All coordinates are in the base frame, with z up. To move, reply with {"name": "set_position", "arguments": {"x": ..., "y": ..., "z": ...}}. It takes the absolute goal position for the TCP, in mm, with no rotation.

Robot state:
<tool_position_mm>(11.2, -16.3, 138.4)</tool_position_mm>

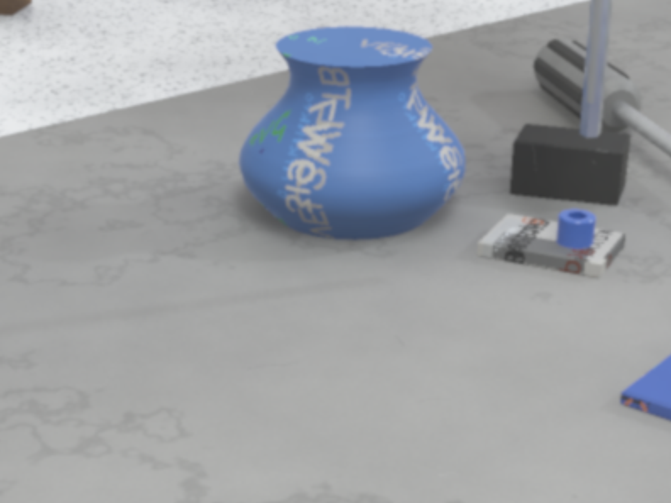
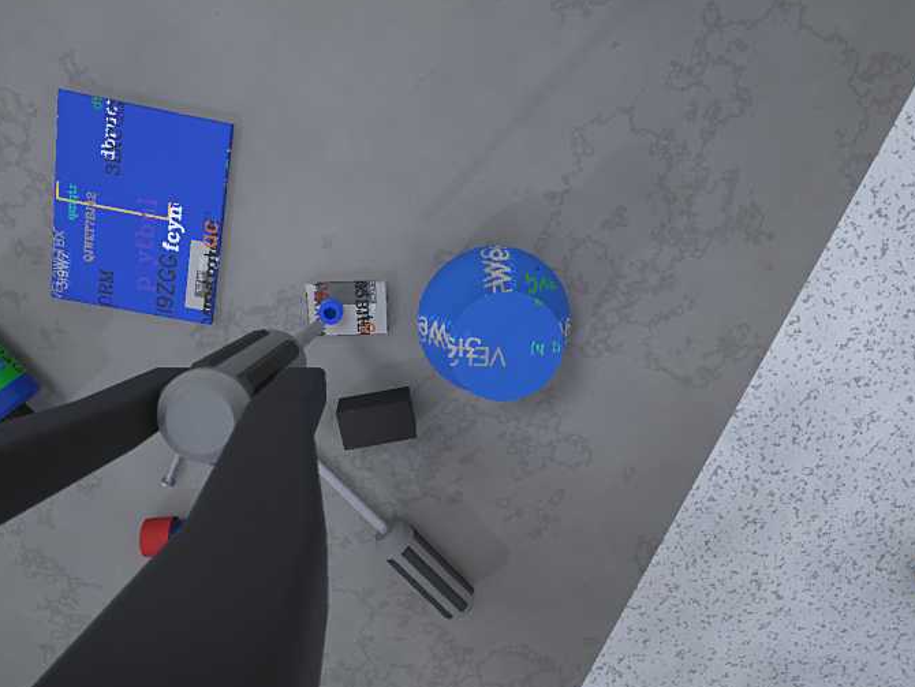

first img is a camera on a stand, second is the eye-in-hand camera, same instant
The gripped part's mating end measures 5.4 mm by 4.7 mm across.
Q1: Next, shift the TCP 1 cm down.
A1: {"name": "set_position", "arguments": {"x": 11.2, "y": -16.3, "z": 128.4}}
